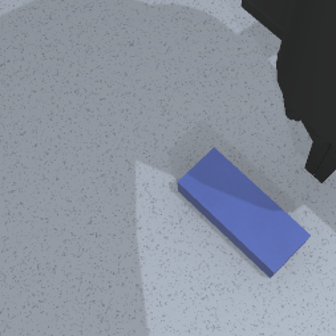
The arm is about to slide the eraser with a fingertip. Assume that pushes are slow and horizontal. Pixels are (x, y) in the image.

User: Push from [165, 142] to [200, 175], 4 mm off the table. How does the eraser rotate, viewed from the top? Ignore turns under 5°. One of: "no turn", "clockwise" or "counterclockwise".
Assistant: no turn
